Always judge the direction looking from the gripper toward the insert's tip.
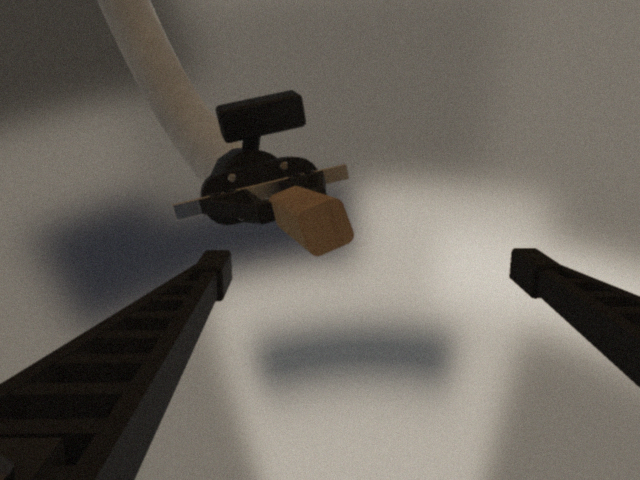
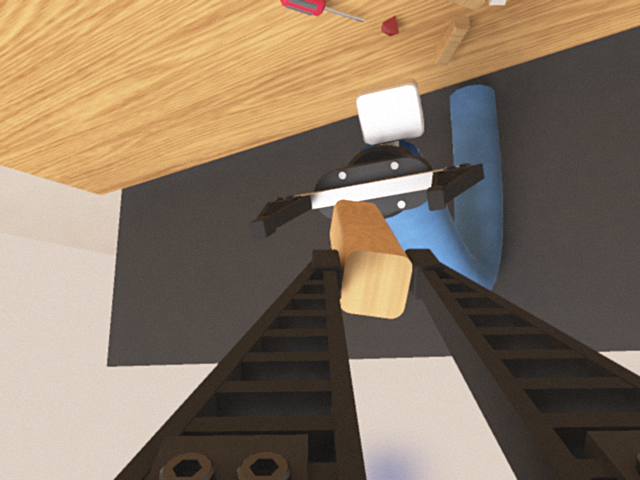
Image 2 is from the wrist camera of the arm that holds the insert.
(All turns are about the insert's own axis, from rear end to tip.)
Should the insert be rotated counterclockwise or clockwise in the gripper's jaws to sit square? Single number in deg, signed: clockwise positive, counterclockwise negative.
-9
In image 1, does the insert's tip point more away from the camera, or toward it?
Toward
